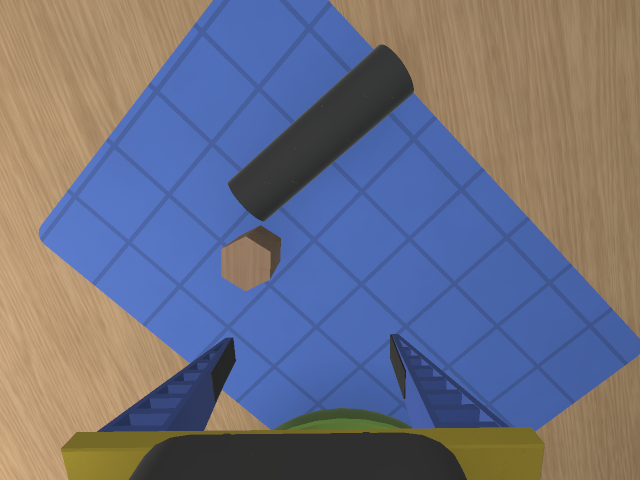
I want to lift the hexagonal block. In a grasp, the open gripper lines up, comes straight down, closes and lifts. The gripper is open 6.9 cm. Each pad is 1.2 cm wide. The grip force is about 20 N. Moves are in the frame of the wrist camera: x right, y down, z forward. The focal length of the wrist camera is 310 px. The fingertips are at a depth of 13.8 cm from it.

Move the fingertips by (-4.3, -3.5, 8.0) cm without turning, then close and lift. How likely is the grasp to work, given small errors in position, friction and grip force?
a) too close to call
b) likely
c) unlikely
b

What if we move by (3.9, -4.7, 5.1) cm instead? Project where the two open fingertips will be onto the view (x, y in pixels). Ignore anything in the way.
(321, 243) and (435, 240)

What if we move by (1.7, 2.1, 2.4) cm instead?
(279, 374) and (412, 371)
